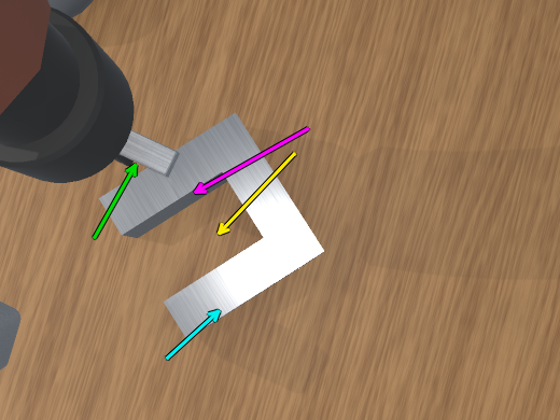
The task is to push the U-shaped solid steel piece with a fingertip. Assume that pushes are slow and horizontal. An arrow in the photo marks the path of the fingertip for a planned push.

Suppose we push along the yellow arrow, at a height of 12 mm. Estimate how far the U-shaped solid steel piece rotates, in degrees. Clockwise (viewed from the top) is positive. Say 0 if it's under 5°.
0
